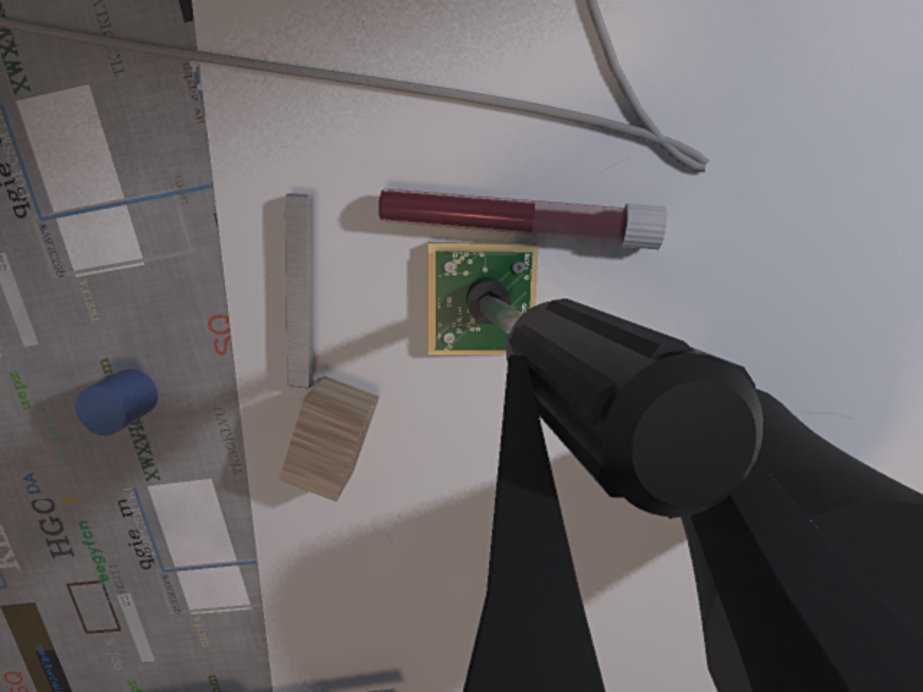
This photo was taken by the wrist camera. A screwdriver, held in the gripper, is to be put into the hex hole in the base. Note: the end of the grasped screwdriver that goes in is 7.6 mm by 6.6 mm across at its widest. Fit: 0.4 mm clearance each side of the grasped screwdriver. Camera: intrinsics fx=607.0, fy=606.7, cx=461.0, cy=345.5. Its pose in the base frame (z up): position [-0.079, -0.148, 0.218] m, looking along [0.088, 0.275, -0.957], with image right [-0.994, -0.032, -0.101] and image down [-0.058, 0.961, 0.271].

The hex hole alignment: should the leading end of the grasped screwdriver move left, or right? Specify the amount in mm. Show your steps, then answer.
Leading end at [487, 304], hex hole at [489, 303]
Gap along the axis ≈ 2.1 mm
Pushed straight in, it lands at [487, 303]
Its miss has a component of 2.0 px left
Scale that way ≈ 2.64 px/mm
Offset = 2.0 / 2.64 = 0.8 mm
Answer: right, 0.8 mm
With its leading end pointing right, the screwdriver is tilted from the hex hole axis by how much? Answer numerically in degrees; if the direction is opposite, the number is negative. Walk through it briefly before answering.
Leading end at [487, 304]
50 mm back along its center line: [518, 325]
If it were straight, that would be at [501, 340]
The difference has a component of 16.9 px right
At about 3.37 px/mm, that's 16.9 / 3.37 = 5.0 mm
Its back end leans asin(5.0 / 50) = 6° that way, so its leading end points left
Answer: -6
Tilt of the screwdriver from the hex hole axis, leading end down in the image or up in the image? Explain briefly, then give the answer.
Leading end at [487, 304]
50 mm back along its center line: [518, 325]
If it were straight, that would be at [501, 340]
The difference has a component of 14.0 px up in the image
At about 3.27 px/mm, that's 14.0 / 3.27 = 4.3 mm
Its back end leans asin(4.3 / 50) = 5° that way, so its leading end points down in the image
Answer: down
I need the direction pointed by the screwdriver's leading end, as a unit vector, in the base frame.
[0.24, 0.09, -0.97]
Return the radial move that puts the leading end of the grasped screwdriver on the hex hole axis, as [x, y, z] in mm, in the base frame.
[-0.8, -0.3, -0.1]
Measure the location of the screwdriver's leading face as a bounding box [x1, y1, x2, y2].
[480, 296, 495, 313]
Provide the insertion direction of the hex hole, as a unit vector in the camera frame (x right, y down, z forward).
[-0.04, -0.27, 0.96]
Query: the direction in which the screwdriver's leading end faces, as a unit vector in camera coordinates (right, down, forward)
[-0.14, -0.19, 0.97]
